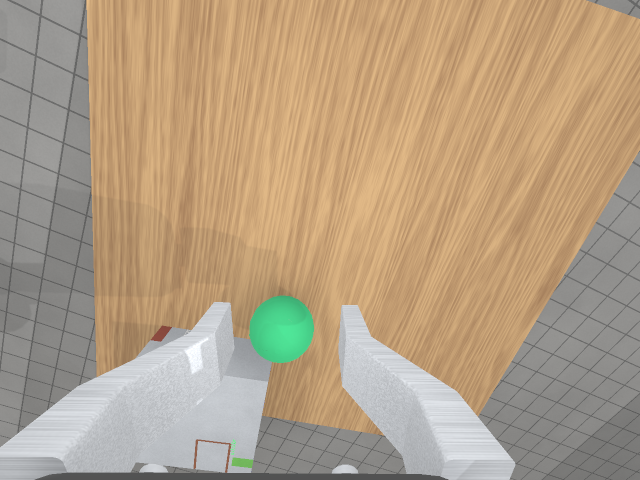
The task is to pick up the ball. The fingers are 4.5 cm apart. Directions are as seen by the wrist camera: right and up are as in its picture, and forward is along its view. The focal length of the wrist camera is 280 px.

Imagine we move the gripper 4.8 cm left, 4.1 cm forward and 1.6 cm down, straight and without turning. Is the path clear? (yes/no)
no
